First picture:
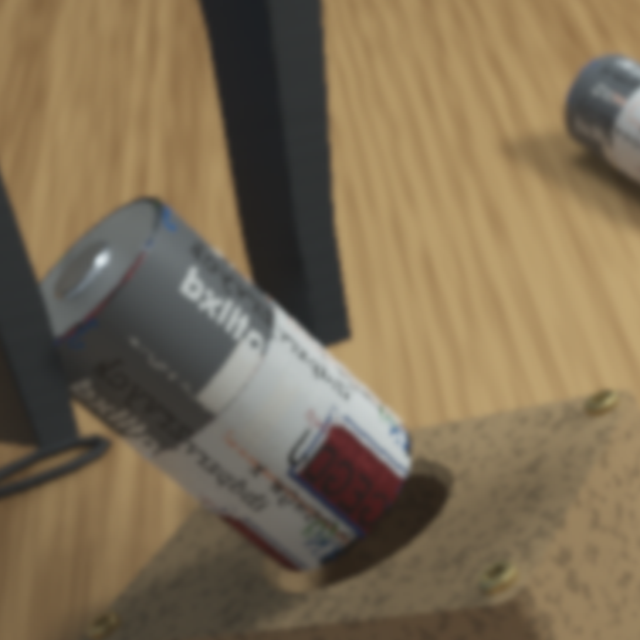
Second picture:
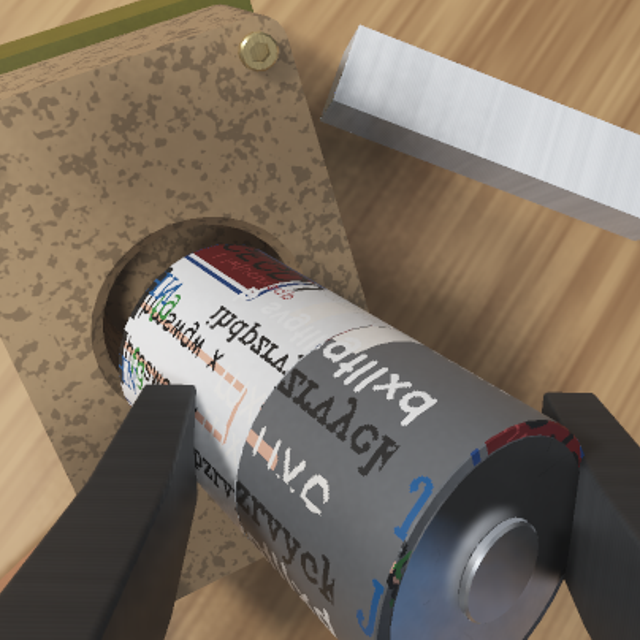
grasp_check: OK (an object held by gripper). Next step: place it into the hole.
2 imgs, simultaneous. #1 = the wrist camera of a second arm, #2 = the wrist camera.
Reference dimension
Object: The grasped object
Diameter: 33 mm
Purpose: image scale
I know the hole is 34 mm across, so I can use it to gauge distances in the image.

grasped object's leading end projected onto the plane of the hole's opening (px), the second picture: (205, 322)
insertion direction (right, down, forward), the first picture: [0.42, 0.84, 0.35]
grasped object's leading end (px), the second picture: (212, 338)

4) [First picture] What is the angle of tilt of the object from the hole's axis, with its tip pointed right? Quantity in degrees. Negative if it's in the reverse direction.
16.6

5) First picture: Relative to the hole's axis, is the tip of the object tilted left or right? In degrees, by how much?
right, 16.6 degrees
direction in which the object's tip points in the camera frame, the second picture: [-0.60, -0.23, 0.77]
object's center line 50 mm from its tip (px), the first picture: (136, 316)
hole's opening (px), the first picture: (357, 522)
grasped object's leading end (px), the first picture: (340, 493)
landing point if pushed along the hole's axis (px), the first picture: (357, 522)
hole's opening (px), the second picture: (205, 322)
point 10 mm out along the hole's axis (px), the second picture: (216, 348)
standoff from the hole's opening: 6.5 mm
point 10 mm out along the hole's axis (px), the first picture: (331, 477)

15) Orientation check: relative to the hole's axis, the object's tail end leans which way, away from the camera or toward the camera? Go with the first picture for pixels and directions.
toward

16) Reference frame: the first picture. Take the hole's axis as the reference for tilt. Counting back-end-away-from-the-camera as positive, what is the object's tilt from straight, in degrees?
-8.0 degrees

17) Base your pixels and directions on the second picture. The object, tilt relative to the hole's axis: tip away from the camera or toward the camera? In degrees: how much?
toward, 7.6 degrees

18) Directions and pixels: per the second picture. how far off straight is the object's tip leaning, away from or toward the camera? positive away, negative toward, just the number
-7.6°
